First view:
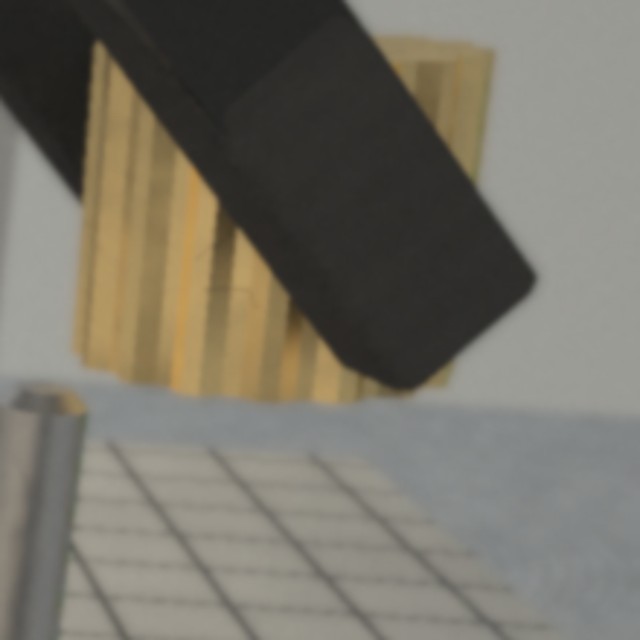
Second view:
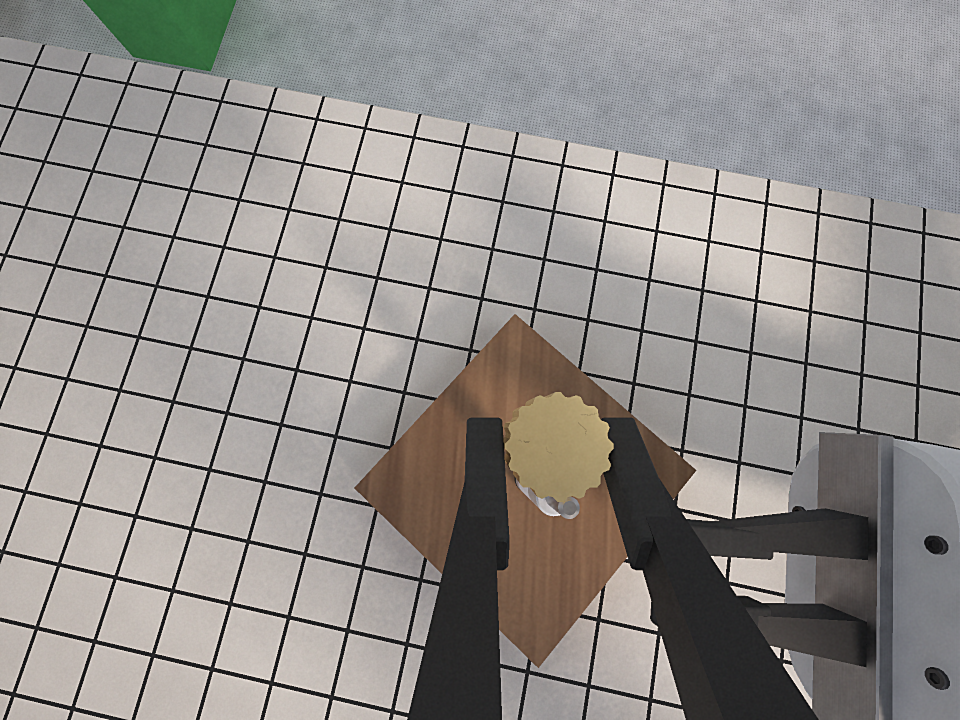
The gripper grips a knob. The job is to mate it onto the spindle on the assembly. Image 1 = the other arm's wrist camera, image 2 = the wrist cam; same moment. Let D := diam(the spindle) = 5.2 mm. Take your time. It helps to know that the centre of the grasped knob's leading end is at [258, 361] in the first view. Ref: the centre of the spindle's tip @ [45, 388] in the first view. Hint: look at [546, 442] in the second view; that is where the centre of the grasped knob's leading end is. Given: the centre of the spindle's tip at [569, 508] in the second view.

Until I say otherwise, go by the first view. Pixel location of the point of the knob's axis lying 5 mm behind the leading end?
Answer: [266, 280]
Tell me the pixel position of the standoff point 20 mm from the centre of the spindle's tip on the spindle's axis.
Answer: [88, 36]
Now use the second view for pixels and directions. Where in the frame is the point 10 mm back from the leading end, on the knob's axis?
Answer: [552, 444]
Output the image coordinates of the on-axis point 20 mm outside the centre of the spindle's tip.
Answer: [588, 520]
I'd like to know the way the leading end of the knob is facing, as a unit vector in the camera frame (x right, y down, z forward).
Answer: [0.00, 0.13, 0.99]
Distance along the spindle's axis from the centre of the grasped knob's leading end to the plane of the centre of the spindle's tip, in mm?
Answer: 0.7 mm
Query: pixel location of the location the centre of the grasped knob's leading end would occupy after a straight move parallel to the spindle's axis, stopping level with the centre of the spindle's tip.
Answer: [545, 442]
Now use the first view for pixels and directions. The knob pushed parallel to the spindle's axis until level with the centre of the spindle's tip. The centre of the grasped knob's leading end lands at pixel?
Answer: [256, 372]
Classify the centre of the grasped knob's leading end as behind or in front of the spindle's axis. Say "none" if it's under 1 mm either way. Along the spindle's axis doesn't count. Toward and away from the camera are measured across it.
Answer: Behind
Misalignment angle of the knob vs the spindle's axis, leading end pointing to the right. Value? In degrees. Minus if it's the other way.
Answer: 3
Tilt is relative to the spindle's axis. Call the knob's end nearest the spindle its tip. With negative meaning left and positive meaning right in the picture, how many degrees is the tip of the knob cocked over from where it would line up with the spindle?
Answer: 3°
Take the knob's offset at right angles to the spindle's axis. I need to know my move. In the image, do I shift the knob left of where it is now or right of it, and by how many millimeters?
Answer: Left of it, 11.9 mm
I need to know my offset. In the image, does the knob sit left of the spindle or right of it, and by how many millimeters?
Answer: Right of it, 11.9 mm
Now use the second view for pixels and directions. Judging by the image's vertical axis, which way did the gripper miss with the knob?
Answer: Up
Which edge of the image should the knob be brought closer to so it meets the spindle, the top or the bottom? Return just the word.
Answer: bottom
